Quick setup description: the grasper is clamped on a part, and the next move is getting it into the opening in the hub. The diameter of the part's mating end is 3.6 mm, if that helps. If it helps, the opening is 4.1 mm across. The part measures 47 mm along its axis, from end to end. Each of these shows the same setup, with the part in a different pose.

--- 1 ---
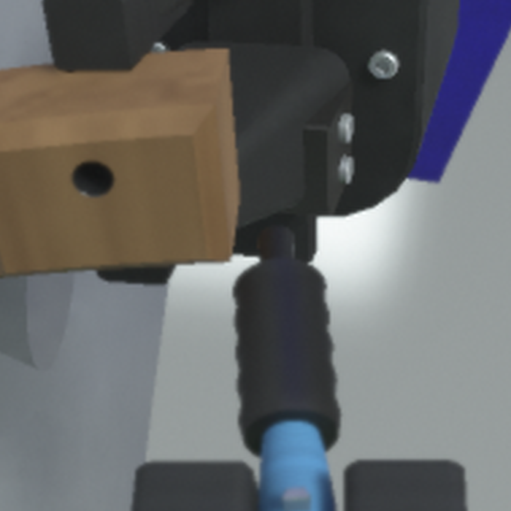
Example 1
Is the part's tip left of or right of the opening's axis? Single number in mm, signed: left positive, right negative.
-19.6

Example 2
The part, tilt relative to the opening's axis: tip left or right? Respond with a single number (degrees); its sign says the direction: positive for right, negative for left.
-7

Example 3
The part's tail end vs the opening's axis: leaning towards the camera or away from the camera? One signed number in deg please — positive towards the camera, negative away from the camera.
-8

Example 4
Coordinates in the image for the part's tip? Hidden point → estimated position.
(275, 237)

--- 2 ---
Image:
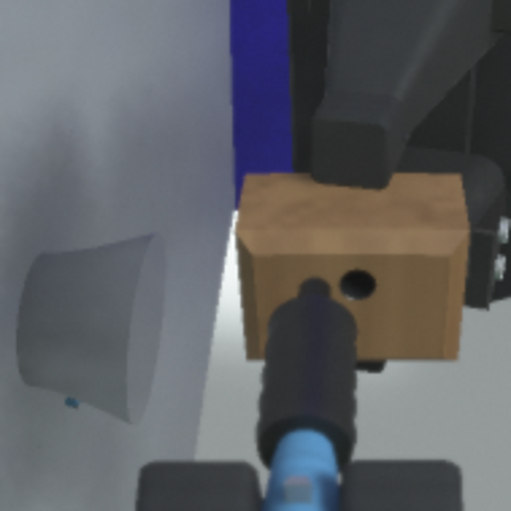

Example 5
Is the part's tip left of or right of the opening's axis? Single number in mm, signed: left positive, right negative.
4.8

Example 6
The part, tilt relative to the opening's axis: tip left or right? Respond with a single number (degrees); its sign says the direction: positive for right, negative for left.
0

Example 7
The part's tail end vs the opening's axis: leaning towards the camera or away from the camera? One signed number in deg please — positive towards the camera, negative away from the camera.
0

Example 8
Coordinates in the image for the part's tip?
(315, 290)

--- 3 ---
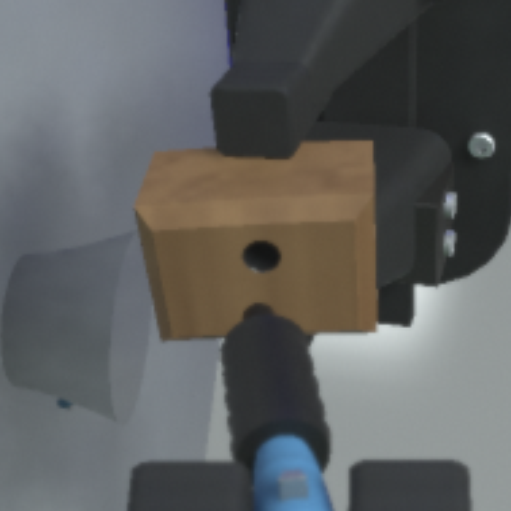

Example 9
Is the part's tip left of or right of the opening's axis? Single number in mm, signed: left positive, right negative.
-0.6

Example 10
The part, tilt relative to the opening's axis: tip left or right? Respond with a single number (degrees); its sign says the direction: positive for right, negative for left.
-9

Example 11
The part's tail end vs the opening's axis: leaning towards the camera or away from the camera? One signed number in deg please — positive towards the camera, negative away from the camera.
7

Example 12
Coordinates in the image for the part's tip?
(258, 316)

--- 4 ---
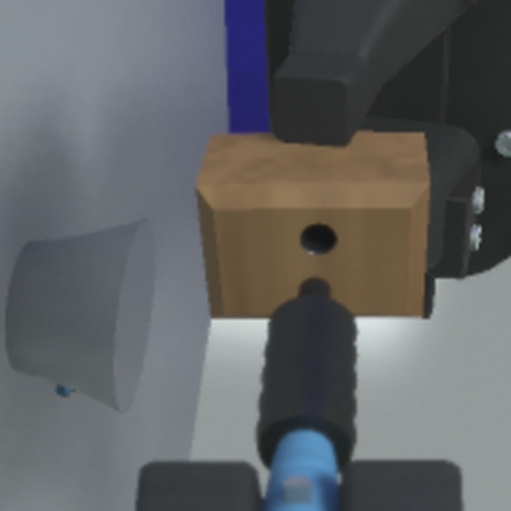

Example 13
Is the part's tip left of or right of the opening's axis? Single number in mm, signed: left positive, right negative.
0.0

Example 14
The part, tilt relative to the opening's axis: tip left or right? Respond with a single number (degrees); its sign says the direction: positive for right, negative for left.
0

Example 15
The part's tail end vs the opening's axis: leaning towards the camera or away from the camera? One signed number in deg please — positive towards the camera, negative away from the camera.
0

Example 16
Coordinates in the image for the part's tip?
(315, 290)

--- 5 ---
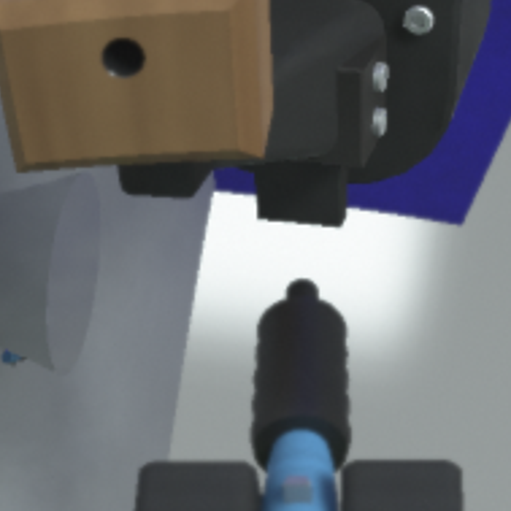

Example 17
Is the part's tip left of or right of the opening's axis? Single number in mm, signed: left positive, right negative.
-23.9

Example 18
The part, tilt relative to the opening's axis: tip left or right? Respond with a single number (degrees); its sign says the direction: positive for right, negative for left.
-2

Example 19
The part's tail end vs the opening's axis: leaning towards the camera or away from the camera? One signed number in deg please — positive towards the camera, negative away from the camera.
1

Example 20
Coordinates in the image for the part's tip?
(302, 290)

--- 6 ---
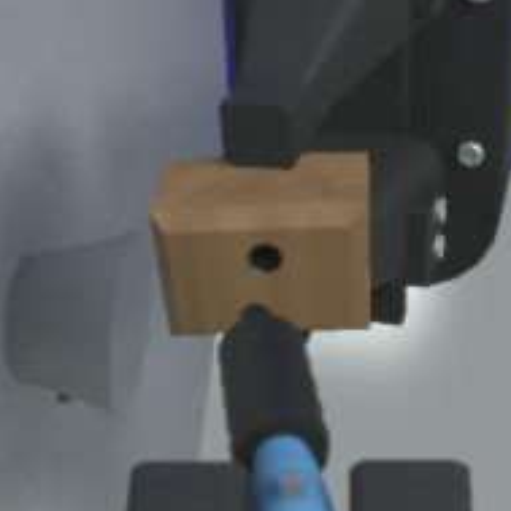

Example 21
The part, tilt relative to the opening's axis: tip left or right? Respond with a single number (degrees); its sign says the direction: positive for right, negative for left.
-9

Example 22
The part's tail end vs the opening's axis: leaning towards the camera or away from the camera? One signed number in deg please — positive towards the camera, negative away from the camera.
7

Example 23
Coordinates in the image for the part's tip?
(255, 316)

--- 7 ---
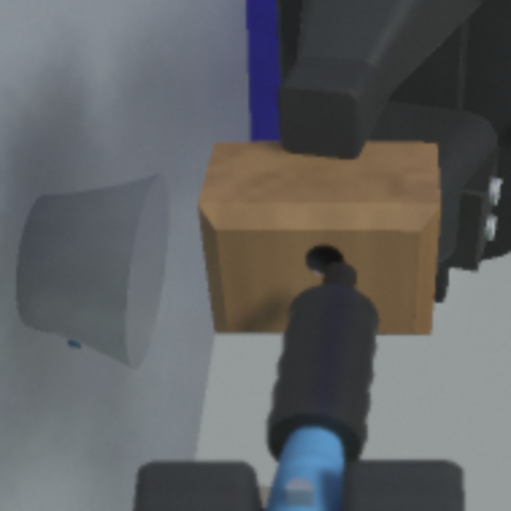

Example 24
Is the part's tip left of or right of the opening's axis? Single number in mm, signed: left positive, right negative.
-1.9

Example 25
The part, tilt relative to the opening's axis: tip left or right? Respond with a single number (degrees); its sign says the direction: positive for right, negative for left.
3

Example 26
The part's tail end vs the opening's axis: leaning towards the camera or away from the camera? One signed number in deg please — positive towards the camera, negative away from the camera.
0

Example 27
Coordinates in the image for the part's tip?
(340, 274)

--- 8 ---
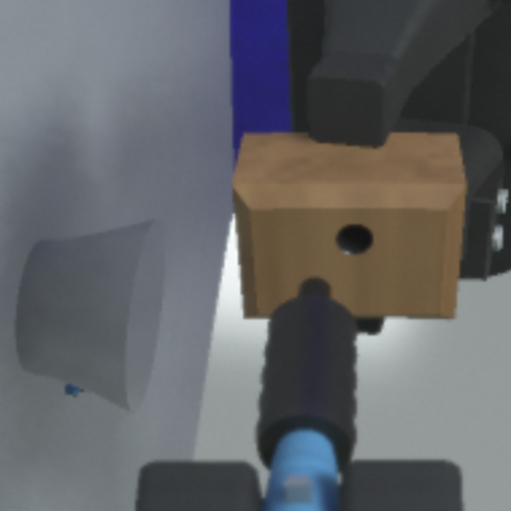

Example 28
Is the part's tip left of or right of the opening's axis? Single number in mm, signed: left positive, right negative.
4.2

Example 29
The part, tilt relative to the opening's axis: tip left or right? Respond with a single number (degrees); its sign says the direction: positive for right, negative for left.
0

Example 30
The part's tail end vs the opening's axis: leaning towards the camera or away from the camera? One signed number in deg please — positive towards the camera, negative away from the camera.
0

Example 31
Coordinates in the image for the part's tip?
(315, 290)
